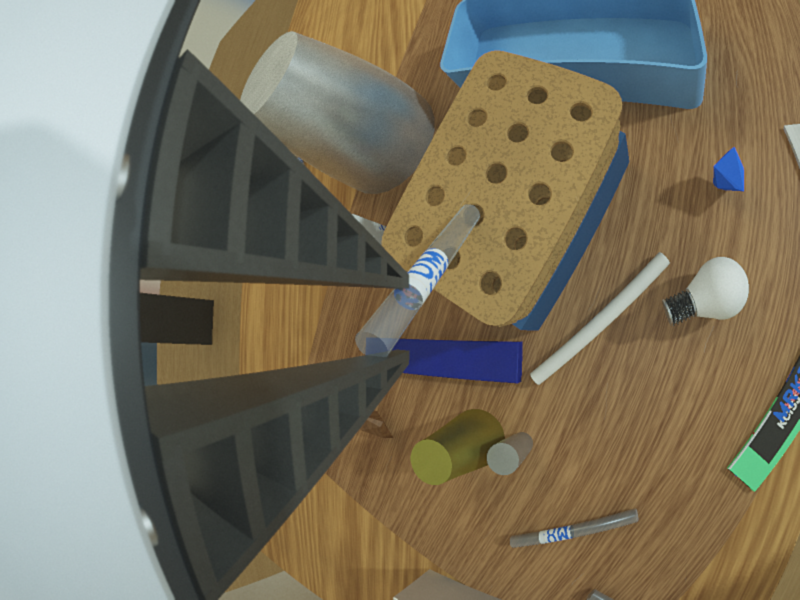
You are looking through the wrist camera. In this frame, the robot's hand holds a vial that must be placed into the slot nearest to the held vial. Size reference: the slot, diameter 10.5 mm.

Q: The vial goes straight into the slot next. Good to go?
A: No. Tilt the vial's back end 34° up in the image, pivoting on its tip. Then slide it straight in.

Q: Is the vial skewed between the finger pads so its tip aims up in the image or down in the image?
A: Up

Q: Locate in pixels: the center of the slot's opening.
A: (472, 215)

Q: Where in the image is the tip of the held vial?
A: (470, 213)

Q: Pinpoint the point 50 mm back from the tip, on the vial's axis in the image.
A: (431, 265)

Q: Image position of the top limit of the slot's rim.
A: (472, 204)

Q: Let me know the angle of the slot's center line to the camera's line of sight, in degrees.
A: 23°

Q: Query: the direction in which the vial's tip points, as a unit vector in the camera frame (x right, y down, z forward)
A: [0.43, -0.56, 0.71]

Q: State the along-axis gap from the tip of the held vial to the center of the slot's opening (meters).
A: 0.0037 m

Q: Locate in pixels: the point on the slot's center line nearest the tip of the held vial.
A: (469, 213)

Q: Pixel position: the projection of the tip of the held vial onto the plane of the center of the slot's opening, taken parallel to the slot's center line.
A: (472, 215)
